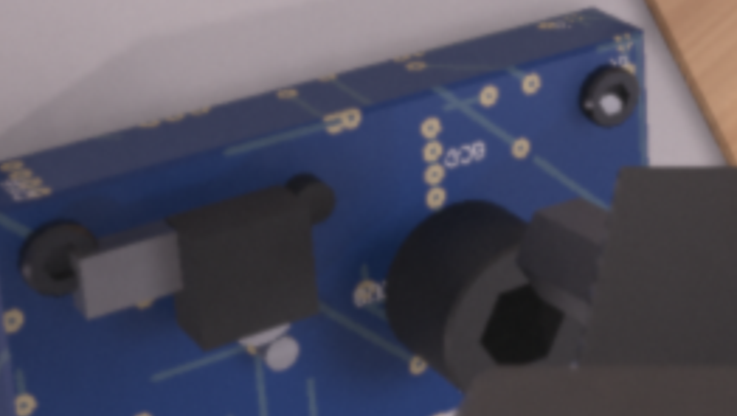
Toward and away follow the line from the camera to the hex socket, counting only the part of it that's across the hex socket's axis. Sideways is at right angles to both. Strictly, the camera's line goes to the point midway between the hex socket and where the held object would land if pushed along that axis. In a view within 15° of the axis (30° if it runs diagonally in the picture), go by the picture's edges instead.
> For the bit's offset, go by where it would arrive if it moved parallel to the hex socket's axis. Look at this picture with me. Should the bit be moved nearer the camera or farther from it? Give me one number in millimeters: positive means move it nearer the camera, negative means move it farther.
-9.5 mm
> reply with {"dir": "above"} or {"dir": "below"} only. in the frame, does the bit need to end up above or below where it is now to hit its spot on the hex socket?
{"dir": "below"}
